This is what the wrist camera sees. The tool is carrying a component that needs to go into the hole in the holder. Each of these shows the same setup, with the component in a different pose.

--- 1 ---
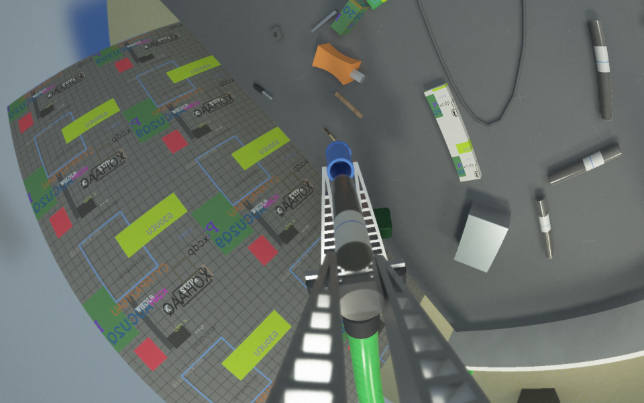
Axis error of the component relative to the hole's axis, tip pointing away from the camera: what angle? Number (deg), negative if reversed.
1
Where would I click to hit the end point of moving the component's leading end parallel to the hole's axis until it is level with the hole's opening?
(340, 170)

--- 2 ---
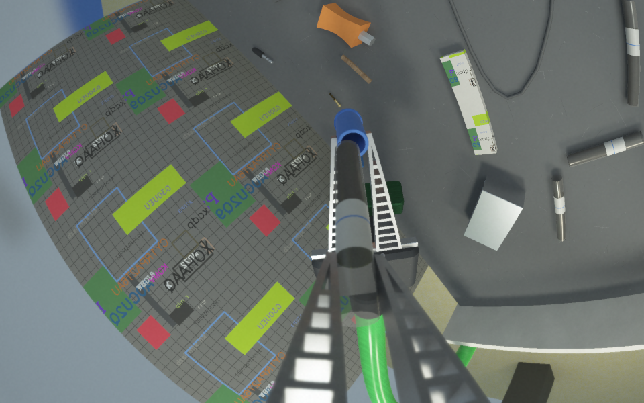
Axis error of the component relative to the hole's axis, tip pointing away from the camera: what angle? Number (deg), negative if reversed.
-9
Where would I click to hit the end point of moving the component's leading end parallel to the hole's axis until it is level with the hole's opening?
(345, 142)

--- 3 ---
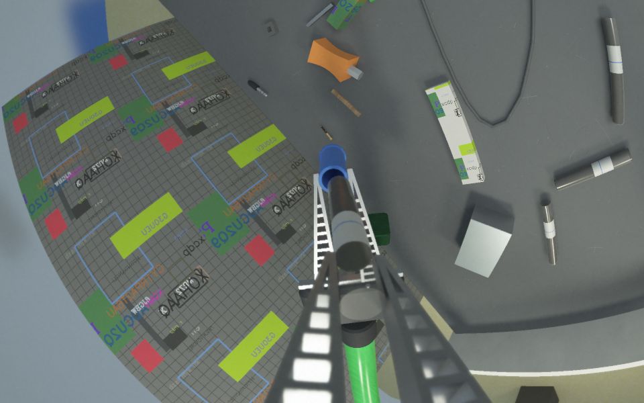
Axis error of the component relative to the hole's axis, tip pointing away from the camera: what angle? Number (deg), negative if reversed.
3
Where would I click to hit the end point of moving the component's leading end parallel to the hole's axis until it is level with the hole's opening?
(338, 180)

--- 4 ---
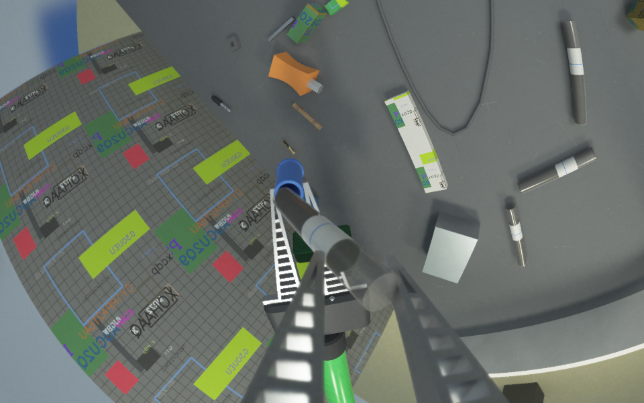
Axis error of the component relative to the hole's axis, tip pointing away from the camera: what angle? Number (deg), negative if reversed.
7
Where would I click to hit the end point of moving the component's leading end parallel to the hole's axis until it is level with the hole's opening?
(284, 190)

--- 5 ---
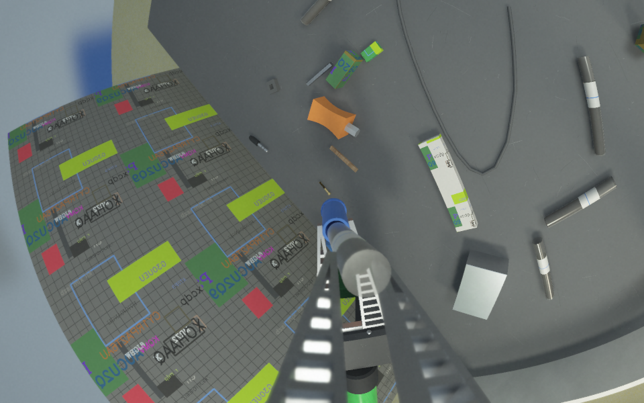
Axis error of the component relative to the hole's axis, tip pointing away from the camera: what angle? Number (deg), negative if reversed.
15
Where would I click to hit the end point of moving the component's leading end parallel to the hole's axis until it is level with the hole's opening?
(337, 225)
